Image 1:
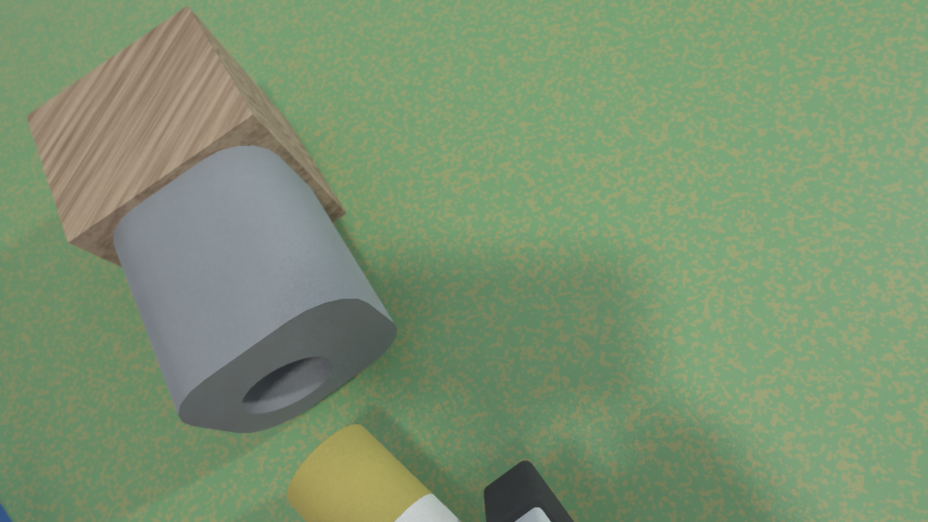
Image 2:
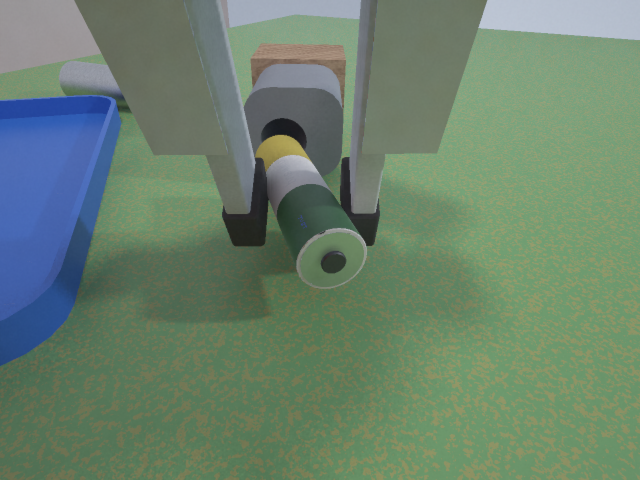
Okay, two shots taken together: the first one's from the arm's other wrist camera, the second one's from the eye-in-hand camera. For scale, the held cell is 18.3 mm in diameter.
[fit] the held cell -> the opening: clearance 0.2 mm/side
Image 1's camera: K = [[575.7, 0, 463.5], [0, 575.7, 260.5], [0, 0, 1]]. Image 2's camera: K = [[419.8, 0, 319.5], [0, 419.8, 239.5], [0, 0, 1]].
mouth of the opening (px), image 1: [289, 385]
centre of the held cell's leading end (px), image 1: [326, 462]
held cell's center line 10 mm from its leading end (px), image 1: [362, 499]
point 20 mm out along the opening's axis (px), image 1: [332, 474]
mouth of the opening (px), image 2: [283, 141]
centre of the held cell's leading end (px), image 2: [279, 158]
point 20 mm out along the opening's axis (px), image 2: [279, 161]
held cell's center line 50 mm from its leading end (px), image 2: [316, 229]
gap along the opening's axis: 17.3 mm
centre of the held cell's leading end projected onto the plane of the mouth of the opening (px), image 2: [283, 141]
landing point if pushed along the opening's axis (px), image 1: [289, 386]
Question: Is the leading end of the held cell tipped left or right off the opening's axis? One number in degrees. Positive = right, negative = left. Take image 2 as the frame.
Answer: -16
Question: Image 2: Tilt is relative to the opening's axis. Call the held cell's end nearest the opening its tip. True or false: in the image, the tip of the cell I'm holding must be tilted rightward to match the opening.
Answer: True
